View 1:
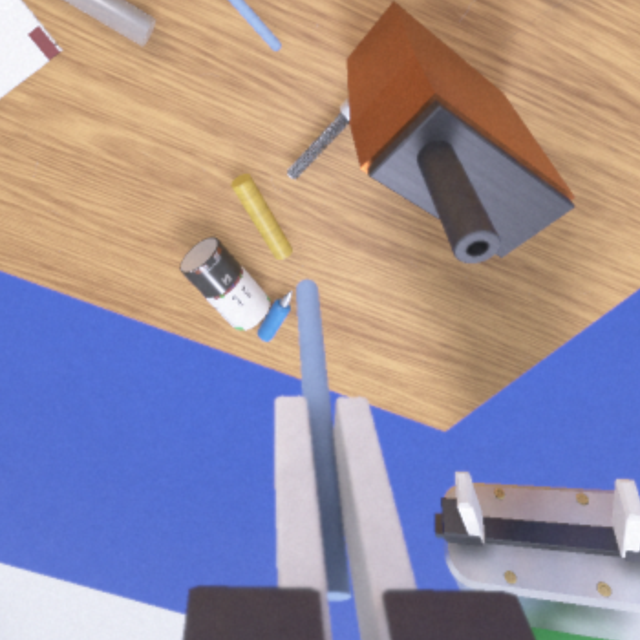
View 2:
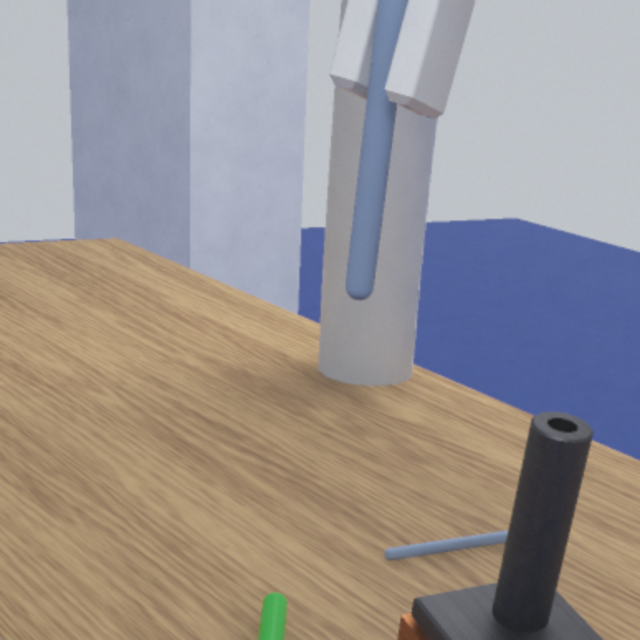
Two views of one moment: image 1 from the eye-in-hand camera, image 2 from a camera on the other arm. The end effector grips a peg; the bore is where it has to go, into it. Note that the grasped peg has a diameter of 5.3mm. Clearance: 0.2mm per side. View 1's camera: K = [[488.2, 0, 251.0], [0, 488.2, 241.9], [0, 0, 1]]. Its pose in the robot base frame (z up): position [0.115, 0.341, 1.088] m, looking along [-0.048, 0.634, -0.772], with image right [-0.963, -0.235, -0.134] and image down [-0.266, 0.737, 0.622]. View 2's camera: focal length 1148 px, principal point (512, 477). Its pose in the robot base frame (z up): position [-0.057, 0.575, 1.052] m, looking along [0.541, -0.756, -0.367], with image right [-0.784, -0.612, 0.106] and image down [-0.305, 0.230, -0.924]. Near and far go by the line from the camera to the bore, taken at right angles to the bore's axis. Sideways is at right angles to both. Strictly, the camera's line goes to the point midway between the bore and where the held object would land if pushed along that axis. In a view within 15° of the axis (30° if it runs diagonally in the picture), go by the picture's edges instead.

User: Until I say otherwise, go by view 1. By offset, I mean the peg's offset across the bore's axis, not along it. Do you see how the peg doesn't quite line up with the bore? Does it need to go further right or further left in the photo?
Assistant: It needs to go further right.
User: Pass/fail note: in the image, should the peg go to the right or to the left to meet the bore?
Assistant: To the right
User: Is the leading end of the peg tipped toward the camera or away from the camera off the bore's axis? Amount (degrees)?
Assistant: 0.0°
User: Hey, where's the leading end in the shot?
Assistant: (306, 282)
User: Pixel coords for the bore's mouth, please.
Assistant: (477, 248)
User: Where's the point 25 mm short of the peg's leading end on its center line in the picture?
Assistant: (314, 371)
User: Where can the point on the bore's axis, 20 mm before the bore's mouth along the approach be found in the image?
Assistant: (505, 309)
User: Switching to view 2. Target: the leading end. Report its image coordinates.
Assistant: (357, 299)
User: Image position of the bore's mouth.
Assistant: (562, 425)
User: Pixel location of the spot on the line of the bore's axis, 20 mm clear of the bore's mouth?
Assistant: (585, 323)
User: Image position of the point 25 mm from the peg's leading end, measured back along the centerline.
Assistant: (373, 167)
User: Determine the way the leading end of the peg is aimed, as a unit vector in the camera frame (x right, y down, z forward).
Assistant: [-0.18, 0.87, 0.47]
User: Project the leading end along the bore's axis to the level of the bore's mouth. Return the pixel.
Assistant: (351, 351)
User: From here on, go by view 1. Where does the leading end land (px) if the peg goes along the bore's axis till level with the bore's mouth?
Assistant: (303, 251)
